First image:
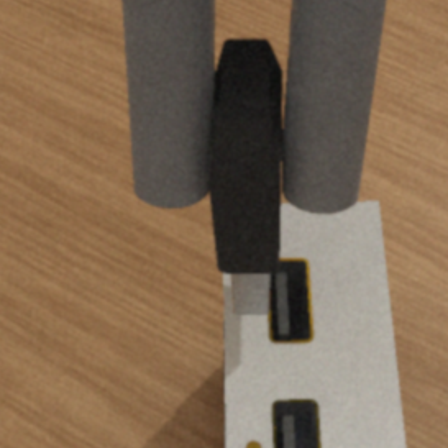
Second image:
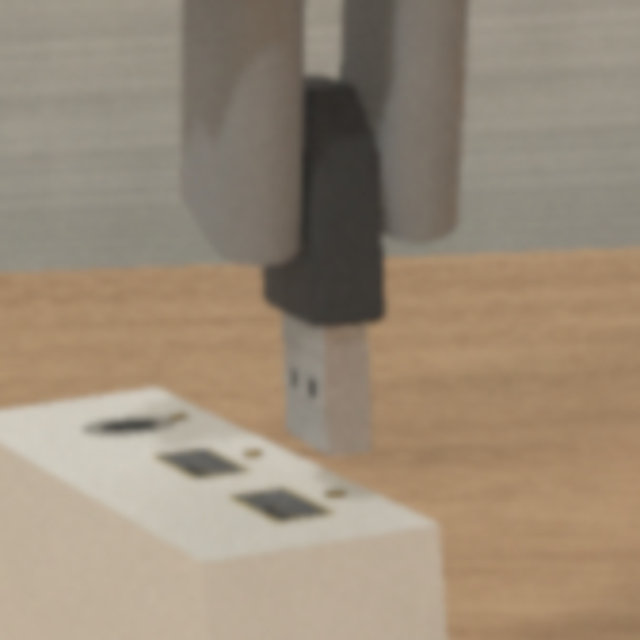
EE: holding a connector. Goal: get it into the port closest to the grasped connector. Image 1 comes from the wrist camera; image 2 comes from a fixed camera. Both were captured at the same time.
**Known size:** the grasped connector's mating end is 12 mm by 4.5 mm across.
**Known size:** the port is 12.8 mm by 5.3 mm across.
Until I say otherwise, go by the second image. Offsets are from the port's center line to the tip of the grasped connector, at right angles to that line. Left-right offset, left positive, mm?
-4.9 mm
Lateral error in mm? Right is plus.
4.9 mm
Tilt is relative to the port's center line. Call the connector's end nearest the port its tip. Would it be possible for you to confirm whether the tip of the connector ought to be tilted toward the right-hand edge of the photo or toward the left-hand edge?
It ought to be tilted toward the right-hand edge.
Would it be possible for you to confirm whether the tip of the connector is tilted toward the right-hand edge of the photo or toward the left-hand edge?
It is tilted toward the left-hand edge.
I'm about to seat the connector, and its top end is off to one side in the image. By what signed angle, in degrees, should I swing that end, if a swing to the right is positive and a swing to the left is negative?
-2°
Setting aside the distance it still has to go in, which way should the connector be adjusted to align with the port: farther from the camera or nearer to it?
Nearer
